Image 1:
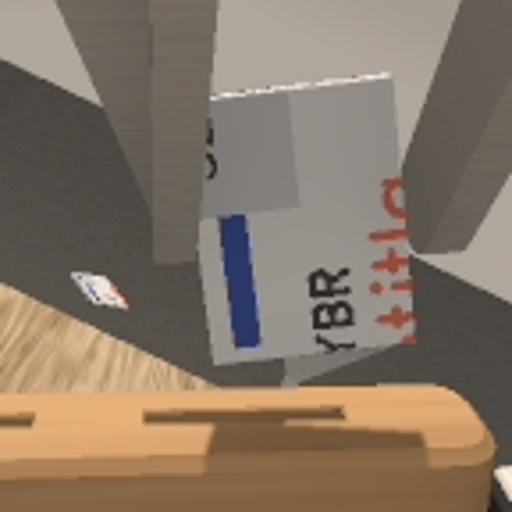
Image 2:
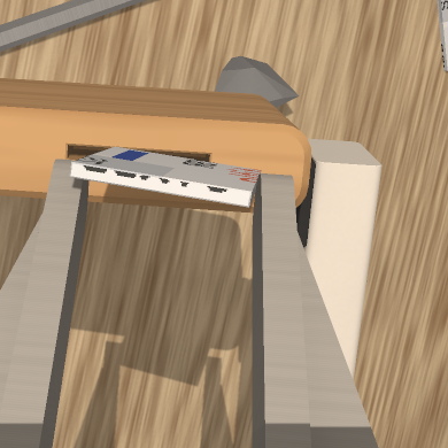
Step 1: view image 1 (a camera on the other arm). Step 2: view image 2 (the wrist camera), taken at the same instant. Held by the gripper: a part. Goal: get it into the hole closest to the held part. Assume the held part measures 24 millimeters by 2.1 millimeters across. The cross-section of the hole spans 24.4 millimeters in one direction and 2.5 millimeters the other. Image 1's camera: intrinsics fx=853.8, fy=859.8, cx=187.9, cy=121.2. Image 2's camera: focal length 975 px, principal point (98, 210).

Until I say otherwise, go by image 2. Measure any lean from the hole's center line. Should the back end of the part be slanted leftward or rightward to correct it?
It should be slanted rightward.
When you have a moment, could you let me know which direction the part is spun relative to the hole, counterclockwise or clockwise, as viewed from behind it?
Clockwise
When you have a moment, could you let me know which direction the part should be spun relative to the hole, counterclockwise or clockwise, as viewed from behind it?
Counterclockwise
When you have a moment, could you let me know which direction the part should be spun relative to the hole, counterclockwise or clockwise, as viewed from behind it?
Counterclockwise
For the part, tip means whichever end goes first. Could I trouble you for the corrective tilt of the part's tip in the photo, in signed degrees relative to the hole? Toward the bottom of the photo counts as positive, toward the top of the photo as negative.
-5°
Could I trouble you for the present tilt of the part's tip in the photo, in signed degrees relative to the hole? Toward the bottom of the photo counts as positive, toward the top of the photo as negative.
+5°
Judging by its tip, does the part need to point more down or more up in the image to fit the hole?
up
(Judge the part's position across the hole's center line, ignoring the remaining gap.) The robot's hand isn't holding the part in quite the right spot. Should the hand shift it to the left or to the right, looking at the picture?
It should shift it to the left.
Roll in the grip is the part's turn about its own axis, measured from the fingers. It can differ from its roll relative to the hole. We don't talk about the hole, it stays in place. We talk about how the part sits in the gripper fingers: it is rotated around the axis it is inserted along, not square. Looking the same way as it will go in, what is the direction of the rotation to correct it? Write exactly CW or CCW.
CCW
